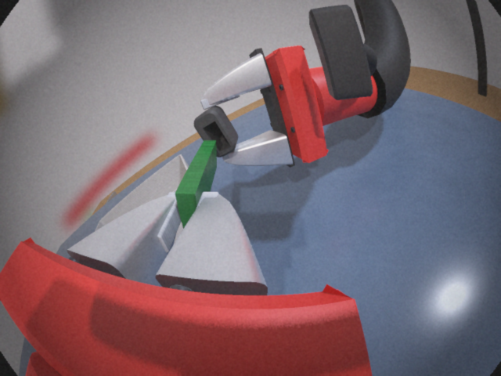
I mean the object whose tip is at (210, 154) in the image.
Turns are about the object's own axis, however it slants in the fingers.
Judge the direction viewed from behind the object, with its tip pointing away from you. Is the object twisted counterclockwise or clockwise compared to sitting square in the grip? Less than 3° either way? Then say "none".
Clockwise

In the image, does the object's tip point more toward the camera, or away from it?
Away

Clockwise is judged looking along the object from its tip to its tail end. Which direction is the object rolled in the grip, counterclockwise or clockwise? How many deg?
Counterclockwise, 5°
